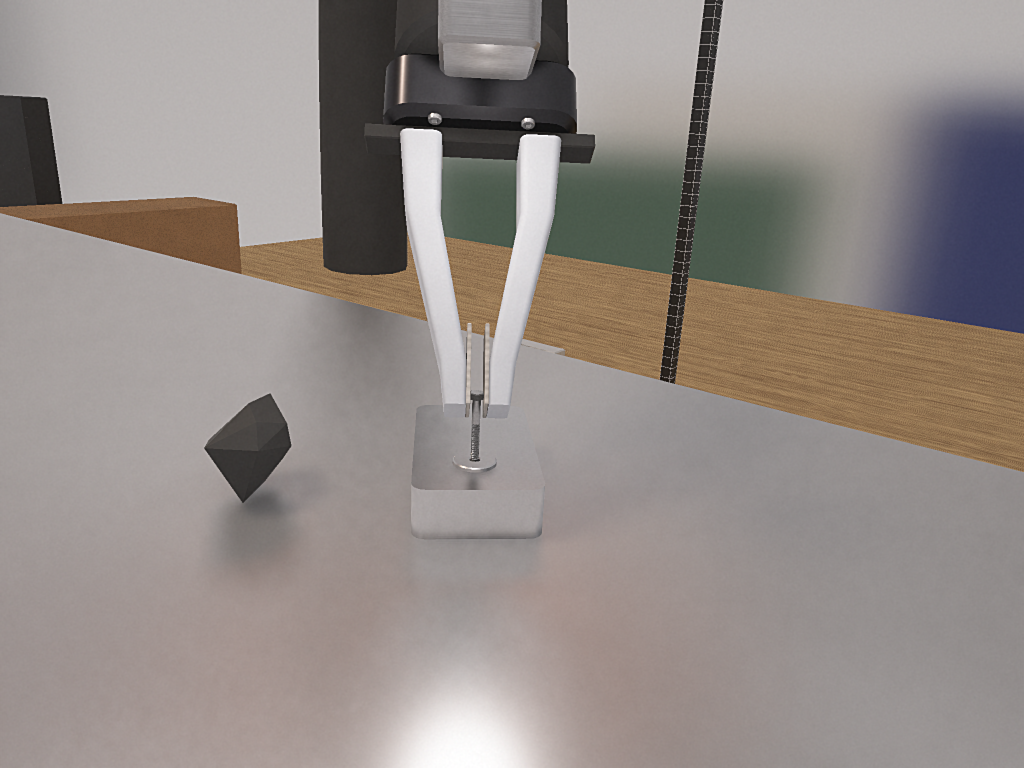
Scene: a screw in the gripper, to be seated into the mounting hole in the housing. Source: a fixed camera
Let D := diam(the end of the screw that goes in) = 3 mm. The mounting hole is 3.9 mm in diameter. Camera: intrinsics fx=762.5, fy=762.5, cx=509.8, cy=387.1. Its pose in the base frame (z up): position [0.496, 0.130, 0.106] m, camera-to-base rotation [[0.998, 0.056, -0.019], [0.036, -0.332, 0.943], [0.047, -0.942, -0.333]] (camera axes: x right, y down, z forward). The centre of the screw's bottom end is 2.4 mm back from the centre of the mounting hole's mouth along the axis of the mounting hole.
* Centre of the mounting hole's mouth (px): (474, 458)
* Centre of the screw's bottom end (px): (474, 458)
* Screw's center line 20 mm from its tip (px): (476, 404)
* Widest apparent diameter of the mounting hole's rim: 11 px
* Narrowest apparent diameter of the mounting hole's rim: 5 px
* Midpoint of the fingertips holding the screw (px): (476, 411)
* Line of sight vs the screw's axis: 65°
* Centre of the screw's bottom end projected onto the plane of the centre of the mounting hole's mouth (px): (474, 464)
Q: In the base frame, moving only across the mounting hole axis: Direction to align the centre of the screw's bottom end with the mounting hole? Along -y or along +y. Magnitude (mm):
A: +y, 5 mm
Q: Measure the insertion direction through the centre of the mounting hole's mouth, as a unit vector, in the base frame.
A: [0.00, 0.00, -1.00]
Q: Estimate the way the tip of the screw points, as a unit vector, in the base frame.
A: [0.00, 0.00, -1.00]
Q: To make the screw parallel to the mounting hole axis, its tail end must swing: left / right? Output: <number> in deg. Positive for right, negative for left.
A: 0
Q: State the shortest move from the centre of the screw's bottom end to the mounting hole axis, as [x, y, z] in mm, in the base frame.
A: [-0.2, 4.6, 0.0]
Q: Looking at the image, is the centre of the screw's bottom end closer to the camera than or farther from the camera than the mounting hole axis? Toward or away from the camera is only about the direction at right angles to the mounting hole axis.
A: Closer
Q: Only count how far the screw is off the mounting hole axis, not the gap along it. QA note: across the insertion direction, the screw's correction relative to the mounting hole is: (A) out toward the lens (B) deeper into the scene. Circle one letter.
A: B
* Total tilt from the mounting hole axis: 0°
